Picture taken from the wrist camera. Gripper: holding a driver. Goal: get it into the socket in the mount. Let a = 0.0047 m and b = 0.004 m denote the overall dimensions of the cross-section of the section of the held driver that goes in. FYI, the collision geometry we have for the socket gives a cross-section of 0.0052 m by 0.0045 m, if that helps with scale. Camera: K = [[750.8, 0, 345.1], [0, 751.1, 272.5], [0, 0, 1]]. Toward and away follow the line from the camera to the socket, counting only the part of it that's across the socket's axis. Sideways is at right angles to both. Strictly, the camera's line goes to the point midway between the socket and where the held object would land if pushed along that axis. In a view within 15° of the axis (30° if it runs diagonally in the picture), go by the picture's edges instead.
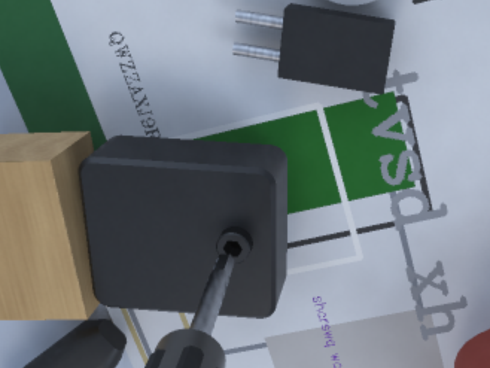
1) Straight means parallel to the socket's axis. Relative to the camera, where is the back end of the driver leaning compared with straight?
Toward the camera
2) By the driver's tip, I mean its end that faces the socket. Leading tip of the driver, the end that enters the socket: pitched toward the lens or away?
Away
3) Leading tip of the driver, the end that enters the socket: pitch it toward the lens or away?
Toward the lens
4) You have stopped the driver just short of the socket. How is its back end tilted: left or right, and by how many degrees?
Right, 3°
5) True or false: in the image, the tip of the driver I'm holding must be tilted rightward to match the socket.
True
